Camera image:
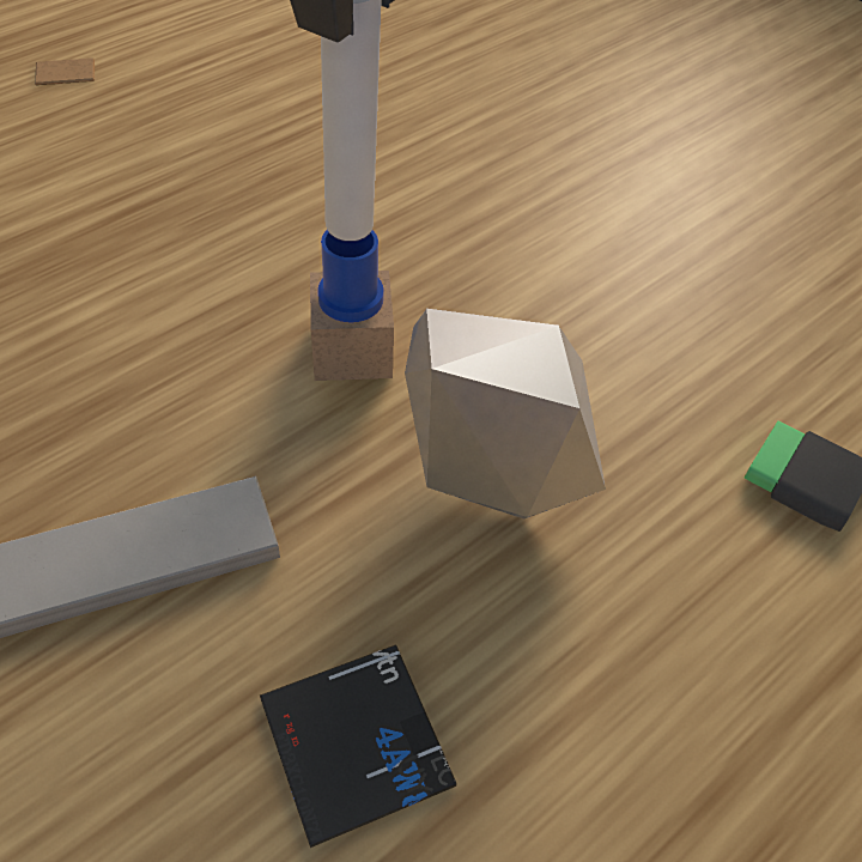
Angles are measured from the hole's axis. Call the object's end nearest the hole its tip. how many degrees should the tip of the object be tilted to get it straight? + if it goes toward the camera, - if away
+6.8°

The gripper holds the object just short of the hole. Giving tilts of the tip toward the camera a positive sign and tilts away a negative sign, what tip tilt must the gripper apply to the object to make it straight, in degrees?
+6.8°
